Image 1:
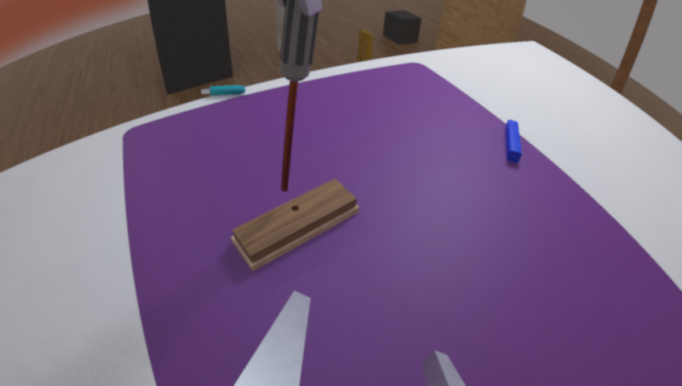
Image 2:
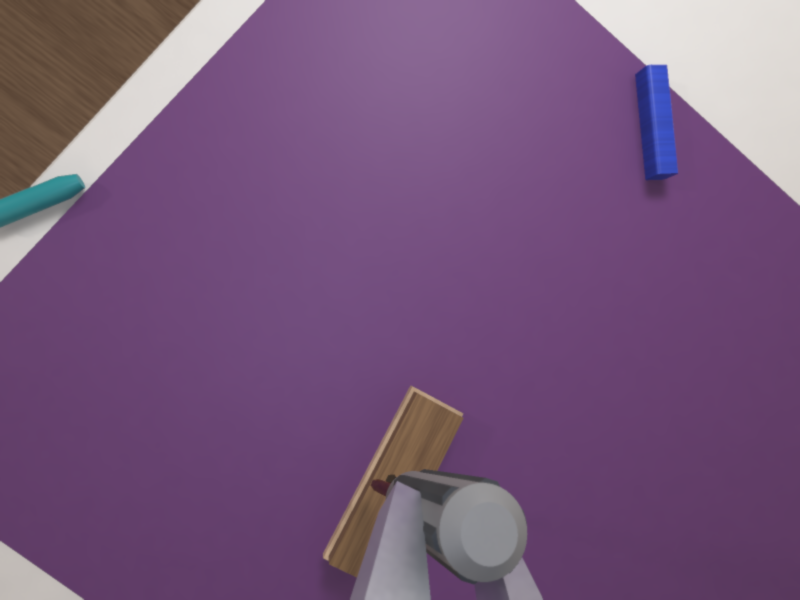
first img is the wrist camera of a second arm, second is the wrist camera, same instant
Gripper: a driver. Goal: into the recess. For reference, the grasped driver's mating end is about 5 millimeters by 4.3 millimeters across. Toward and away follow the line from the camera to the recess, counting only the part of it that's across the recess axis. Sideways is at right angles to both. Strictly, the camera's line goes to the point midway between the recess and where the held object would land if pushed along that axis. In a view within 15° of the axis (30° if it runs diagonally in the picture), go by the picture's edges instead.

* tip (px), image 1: (284, 190)
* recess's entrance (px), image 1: (295, 208)
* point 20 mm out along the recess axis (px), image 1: (293, 186)
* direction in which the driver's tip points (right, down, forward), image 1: [-0.15, 0.82, 0.56]
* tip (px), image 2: (376, 484)
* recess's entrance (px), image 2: (391, 480)
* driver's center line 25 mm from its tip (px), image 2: (385, 488)
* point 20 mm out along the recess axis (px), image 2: (398, 493)
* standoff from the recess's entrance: 0.012 m
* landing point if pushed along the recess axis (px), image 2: (372, 477)
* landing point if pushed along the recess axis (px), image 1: (285, 202)
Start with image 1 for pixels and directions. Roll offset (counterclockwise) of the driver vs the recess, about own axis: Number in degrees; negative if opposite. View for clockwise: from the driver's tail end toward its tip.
2
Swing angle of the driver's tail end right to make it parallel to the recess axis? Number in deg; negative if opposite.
-7
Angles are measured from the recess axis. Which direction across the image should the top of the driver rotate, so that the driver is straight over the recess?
Left
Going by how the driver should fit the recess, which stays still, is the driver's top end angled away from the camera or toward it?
The top end is angled 10 degrees away from the camera.
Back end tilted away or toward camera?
away
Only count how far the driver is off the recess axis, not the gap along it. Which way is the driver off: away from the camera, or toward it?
away
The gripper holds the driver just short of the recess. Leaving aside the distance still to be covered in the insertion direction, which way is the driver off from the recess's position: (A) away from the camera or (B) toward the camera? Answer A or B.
A
